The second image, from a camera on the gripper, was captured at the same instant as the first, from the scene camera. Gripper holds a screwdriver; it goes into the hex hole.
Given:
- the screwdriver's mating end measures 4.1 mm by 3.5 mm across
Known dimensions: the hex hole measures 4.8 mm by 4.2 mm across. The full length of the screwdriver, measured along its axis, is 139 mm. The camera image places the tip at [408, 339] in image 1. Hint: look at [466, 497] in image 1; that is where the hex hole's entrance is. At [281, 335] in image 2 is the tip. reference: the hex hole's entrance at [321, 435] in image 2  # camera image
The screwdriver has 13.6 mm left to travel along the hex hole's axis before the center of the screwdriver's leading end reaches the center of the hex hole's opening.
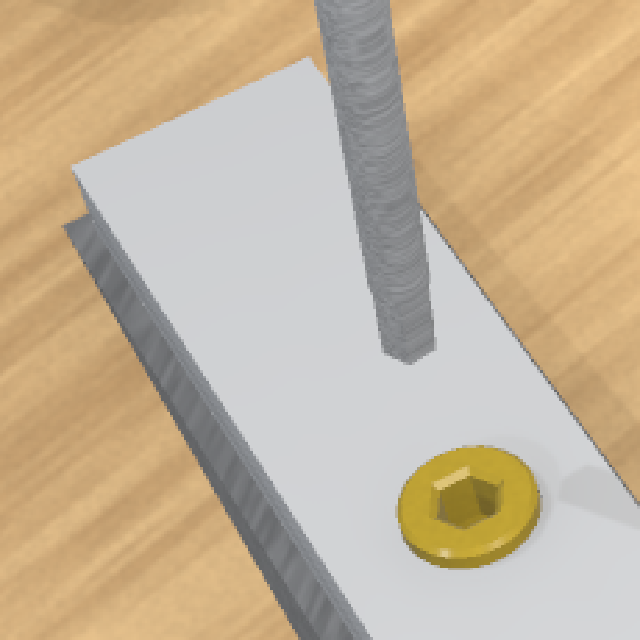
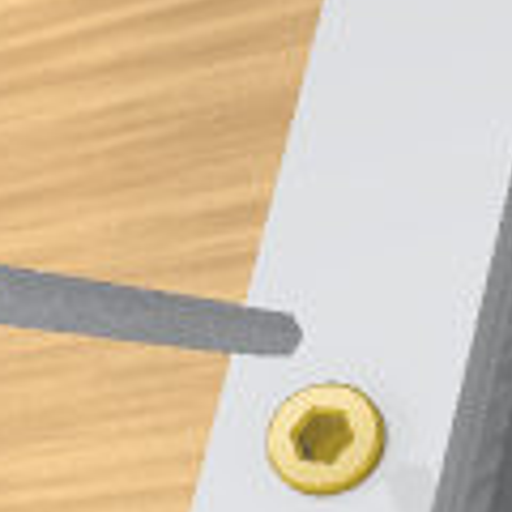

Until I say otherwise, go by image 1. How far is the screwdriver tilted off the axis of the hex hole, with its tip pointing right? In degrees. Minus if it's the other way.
-2.9
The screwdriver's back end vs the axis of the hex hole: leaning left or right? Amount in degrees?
2.9° right
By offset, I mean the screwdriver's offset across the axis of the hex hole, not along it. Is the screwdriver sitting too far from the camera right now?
Yes
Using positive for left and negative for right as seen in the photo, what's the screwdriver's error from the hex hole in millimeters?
+0.7 mm
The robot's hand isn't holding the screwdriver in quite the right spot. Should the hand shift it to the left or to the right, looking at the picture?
It should shift it to the right.
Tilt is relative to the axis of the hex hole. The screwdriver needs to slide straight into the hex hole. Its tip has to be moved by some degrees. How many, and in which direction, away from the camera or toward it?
19.0 degrees, toward the camera.
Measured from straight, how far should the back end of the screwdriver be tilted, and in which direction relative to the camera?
19.0°, away from the camera
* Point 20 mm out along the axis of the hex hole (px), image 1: [411, 312]
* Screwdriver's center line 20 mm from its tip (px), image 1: [387, 213]
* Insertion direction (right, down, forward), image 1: [0.06, 0.68, 0.73]
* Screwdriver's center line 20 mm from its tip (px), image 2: [170, 319]
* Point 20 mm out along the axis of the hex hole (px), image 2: [241, 347]
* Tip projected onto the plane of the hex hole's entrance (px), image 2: [333, 395]
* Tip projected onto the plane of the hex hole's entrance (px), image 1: [446, 463]
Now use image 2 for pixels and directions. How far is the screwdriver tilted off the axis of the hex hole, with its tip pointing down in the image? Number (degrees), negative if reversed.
-17.1
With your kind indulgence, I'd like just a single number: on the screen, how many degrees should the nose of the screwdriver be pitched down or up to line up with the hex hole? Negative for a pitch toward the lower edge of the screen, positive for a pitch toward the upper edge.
-17.1°
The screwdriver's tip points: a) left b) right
b
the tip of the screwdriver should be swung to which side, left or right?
left
